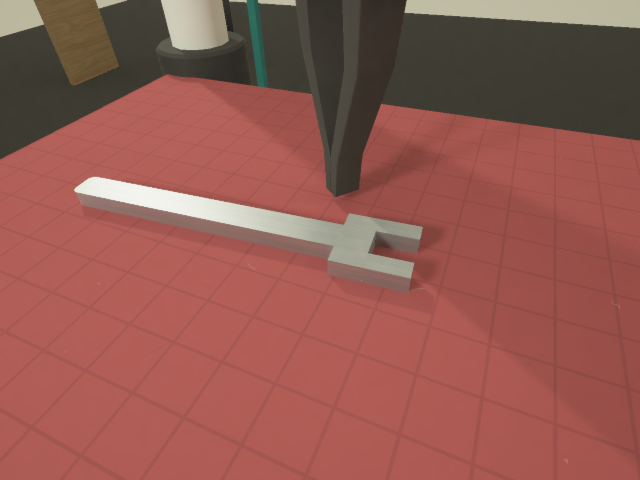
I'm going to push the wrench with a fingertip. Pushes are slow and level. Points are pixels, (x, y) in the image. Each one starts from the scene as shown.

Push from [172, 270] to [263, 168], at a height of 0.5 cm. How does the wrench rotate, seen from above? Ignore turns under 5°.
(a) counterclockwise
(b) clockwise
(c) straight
b

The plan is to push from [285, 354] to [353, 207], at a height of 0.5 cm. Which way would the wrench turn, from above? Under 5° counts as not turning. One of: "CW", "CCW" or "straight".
CCW

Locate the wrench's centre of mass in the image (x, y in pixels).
[245, 223]

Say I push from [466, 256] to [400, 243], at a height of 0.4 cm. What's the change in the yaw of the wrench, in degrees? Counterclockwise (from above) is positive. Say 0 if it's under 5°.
0

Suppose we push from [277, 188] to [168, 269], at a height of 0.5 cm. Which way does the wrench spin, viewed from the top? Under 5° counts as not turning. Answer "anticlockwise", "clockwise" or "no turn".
anticlockwise

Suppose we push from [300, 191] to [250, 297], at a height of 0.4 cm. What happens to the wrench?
It slides, and turns clockwise by about 30° (seen from above).

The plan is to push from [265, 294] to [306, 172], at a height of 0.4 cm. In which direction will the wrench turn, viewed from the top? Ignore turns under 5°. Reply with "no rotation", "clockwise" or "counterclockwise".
counterclockwise

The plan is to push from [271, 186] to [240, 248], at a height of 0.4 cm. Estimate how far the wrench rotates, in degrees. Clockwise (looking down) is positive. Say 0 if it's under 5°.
13

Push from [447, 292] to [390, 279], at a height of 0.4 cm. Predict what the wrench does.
It slides along with almost no turn.

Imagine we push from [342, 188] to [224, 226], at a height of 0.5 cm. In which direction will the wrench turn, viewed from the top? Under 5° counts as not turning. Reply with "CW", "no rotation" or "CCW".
no rotation
